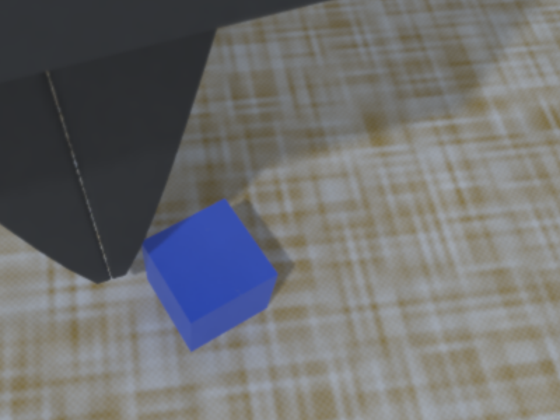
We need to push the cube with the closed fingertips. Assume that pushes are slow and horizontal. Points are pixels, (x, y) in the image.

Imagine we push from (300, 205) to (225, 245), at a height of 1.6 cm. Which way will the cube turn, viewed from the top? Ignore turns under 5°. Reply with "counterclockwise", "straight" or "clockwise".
counterclockwise
